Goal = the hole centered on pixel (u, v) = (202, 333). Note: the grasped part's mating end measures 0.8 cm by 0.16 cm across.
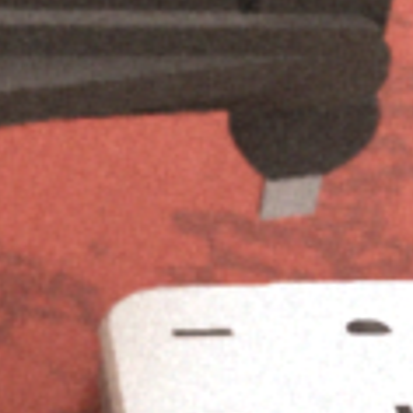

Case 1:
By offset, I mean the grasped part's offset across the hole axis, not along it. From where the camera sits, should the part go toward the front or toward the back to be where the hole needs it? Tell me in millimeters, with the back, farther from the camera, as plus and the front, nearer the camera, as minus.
-3 mm
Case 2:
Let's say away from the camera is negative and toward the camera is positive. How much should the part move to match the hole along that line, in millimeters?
+3 mm
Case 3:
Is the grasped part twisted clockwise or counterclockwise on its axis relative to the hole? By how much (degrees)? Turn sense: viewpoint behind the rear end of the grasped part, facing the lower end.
Can't tell exactly from this view: probably between 2° counterclockwise and 30° counterclockwise. I'd look again from closer, or from another side.
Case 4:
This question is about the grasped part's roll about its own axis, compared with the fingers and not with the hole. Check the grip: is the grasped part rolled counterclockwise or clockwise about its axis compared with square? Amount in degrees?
Unclear from this view: probably between 1° counterclockwise and 29° counterclockwise. I'd look again from closer, or from another side.
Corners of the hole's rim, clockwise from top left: (172, 330), (230, 328), (233, 336), (174, 337)
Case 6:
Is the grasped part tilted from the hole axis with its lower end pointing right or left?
Left
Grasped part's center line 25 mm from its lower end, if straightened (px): (311, 25)
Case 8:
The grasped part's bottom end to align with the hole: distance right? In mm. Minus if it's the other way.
-9
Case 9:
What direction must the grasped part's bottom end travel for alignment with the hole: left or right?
Left
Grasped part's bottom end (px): (284, 213)
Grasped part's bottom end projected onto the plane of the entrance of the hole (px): (268, 327)
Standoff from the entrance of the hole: 18 mm
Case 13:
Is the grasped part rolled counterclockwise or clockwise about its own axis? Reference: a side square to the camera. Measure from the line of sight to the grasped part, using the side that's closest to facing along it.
Counterclockwise
